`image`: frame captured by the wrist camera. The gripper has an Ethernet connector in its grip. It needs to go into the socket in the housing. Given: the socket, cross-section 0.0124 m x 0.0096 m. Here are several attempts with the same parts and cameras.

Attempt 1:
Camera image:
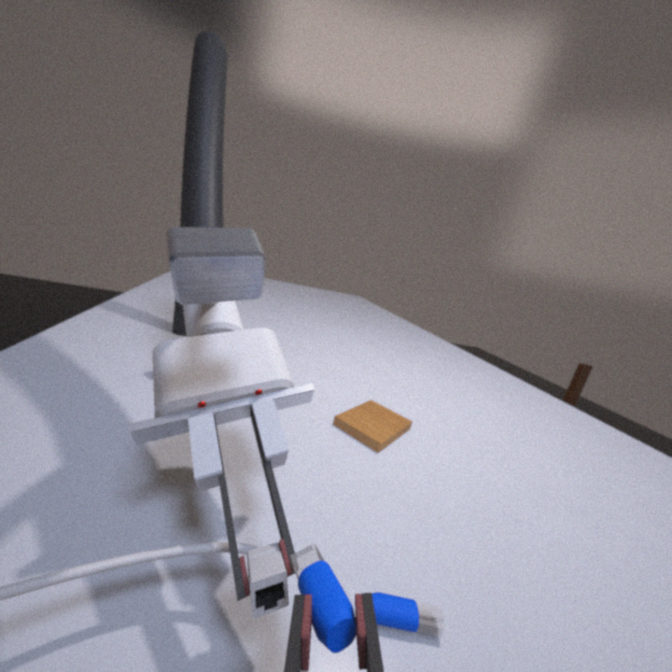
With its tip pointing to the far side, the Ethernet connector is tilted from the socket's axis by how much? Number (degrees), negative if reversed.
1

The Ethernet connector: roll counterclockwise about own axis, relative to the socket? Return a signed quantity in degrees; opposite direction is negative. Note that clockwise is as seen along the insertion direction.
9

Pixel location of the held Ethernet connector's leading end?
[304, 555]

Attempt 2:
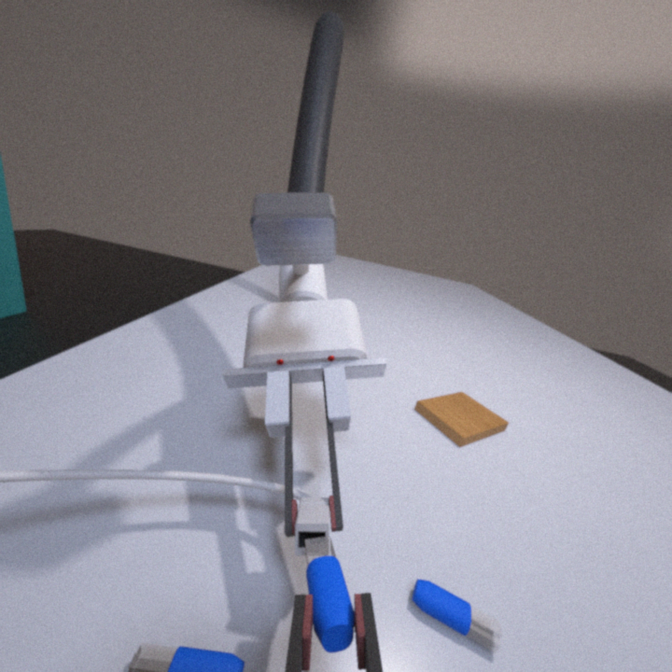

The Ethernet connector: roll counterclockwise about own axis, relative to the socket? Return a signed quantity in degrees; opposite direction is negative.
1

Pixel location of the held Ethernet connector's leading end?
[317, 544]

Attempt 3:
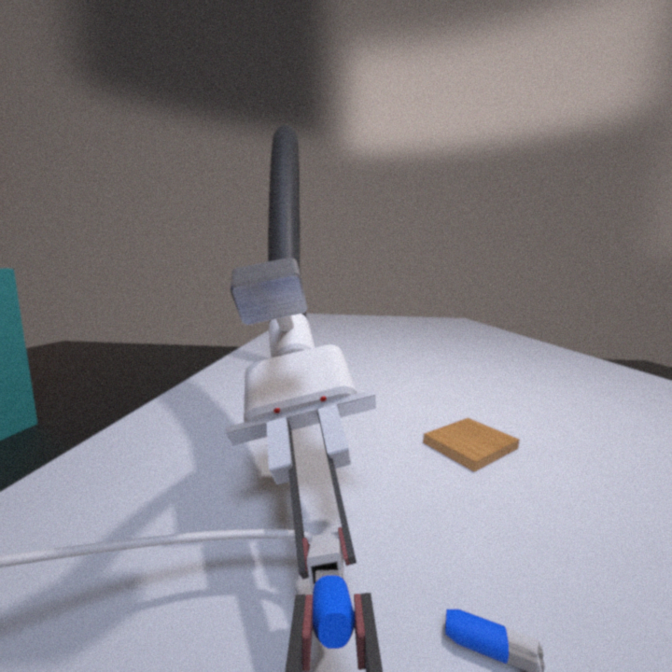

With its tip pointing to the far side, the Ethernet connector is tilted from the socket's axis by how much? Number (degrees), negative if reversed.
11

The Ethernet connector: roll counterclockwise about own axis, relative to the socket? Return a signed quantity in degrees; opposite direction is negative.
-9

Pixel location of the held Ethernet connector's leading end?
[328, 579]

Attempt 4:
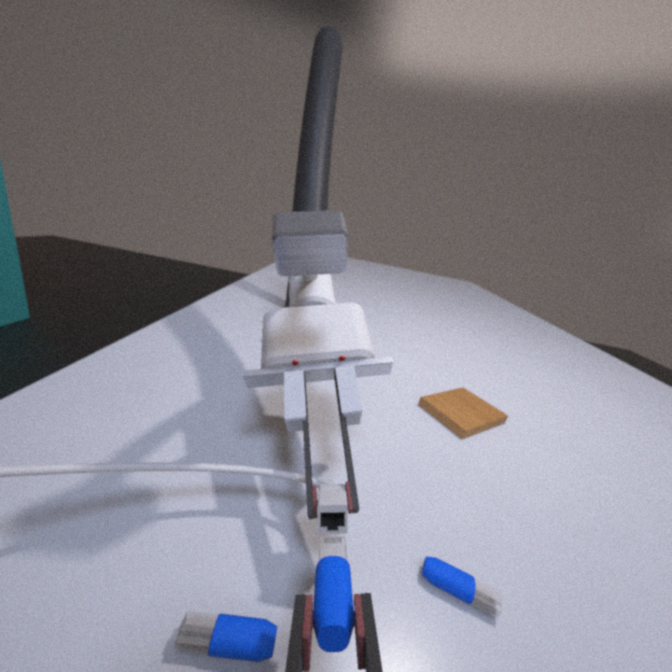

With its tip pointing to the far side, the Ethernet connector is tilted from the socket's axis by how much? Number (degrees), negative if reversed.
0

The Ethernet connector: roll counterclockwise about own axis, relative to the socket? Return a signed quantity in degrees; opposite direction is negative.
0

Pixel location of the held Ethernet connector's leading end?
[332, 544]

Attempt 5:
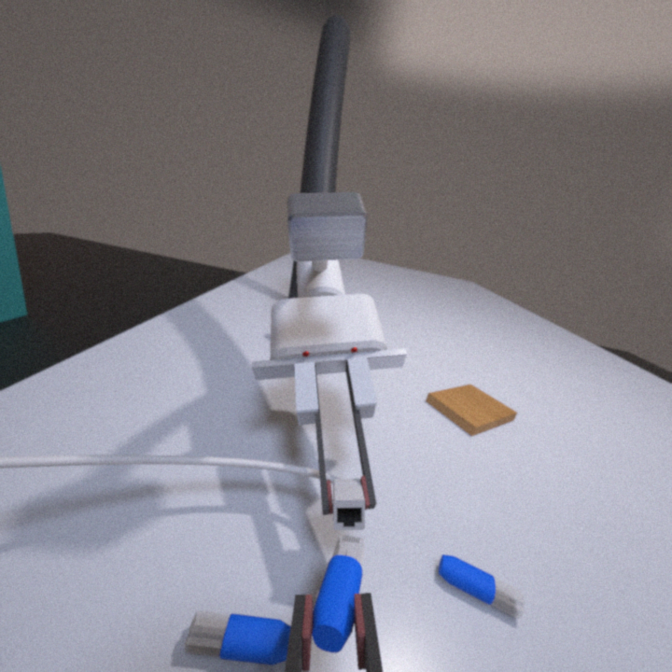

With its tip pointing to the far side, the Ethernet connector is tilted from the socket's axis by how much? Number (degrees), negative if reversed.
0

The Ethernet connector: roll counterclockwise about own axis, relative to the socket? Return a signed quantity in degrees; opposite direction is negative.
0

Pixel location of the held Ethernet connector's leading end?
[352, 543]

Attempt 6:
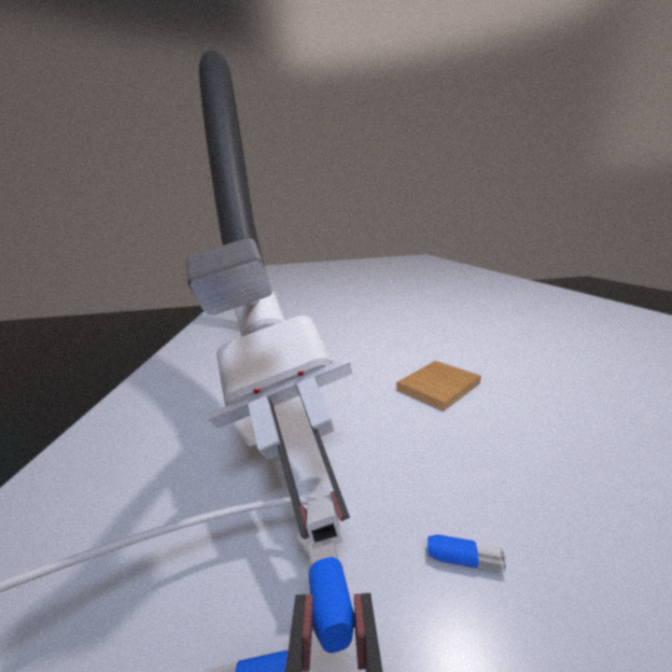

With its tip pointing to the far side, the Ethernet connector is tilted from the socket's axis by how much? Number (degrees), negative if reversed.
1

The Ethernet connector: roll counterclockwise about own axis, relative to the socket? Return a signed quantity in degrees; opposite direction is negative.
-7

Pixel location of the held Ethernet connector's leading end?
[321, 547]
